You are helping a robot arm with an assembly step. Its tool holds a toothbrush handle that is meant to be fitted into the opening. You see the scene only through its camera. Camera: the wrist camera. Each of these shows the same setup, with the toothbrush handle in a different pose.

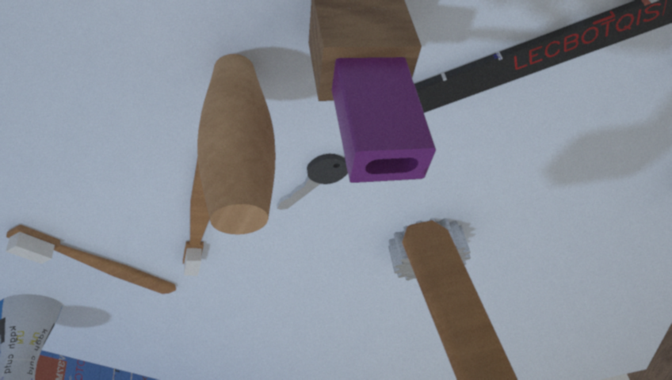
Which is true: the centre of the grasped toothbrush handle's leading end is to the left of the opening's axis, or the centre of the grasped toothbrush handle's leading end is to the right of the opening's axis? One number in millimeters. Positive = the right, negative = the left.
3.5
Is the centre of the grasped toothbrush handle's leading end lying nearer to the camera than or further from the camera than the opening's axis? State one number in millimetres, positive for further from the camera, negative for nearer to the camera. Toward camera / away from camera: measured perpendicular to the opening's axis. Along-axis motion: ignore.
3.3
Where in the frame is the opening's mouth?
[391, 166]

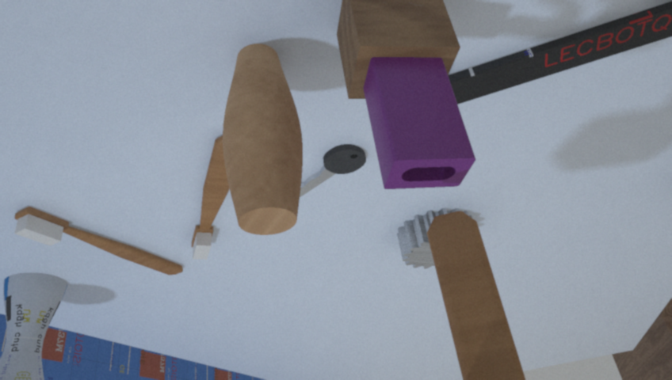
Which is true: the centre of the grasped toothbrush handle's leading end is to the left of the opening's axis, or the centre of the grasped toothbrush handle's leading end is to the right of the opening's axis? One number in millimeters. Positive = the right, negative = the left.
2.3
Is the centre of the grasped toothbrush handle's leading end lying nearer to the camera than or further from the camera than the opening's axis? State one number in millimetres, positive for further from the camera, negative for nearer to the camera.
1.0
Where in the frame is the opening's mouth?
[428, 174]

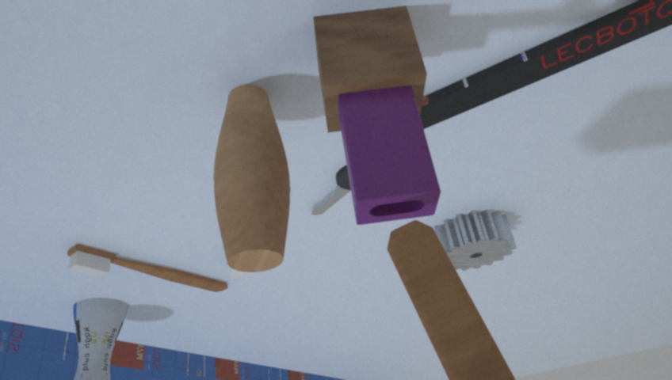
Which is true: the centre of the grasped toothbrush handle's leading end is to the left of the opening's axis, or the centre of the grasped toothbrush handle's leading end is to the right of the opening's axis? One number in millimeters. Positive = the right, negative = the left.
0.7
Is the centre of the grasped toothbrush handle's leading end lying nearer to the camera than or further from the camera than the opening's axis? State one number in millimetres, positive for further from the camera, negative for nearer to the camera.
-4.7
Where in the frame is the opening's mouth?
[397, 208]

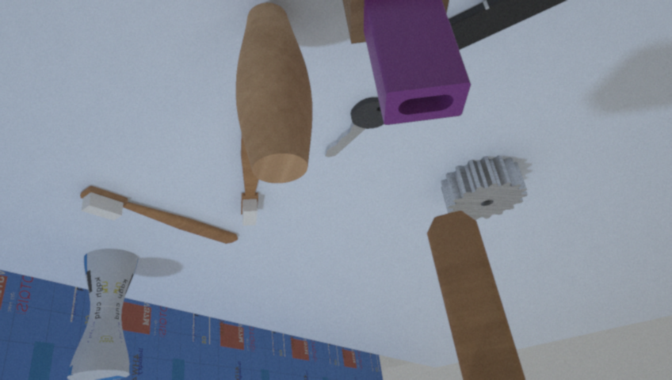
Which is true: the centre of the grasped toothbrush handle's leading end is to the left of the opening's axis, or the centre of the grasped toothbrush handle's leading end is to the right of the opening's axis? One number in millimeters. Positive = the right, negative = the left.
-2.2
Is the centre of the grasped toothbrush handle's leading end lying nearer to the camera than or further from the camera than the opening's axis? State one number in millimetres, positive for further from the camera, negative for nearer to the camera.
9.5
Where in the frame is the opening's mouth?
[425, 104]
